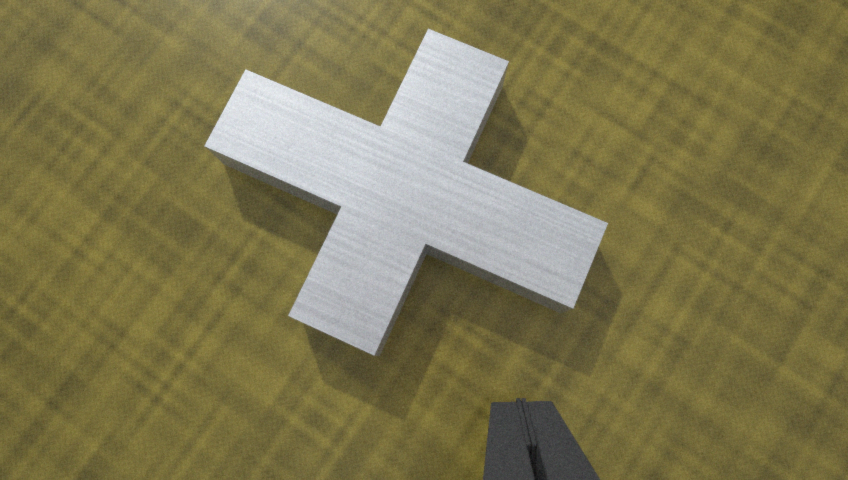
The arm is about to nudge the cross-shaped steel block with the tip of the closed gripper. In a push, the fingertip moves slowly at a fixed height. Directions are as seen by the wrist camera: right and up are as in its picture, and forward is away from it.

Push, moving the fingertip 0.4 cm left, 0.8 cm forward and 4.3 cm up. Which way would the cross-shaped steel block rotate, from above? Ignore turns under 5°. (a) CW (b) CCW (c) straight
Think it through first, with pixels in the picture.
The push goes from (519, 422) to (497, 219).
In the picture, it goes mostly up.
The center of mass is at (404, 192).
The push's line passes right of the center of mass.
Pushing up, right of the center of mass, turns it counterclockwise.
Answer: b
